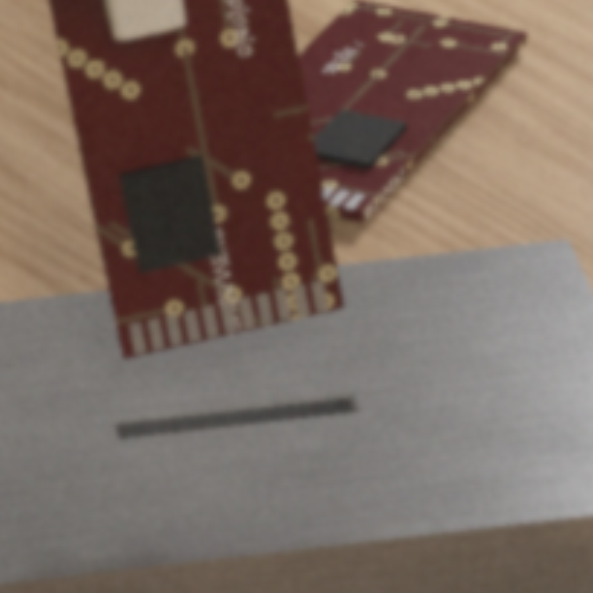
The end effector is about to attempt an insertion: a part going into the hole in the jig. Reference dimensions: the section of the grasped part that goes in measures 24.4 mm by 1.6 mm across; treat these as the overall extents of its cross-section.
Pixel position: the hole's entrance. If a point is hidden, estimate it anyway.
[235, 415]
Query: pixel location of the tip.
[233, 332]
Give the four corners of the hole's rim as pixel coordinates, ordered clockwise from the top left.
[114, 420], [349, 394], [356, 410], [119, 437]
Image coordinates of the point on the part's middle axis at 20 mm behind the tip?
[200, 164]
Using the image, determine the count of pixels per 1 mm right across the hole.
9.1
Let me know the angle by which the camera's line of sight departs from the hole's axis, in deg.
58
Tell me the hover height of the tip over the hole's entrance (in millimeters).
13.5
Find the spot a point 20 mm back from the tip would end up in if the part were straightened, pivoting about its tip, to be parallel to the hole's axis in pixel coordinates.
[229, 168]
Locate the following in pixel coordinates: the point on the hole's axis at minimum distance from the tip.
[232, 309]
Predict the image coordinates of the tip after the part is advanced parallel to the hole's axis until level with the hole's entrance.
[235, 438]
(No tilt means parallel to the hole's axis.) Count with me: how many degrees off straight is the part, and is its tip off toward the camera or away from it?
5 degrees, toward the camera.
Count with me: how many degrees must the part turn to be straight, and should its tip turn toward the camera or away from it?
5 degrees, away from the camera.
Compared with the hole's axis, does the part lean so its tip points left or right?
Right
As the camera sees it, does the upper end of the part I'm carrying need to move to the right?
Yes
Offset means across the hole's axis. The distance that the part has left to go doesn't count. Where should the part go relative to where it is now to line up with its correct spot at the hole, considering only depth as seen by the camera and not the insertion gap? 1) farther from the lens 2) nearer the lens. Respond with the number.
1
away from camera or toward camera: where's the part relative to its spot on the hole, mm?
toward camera, 4.8 mm
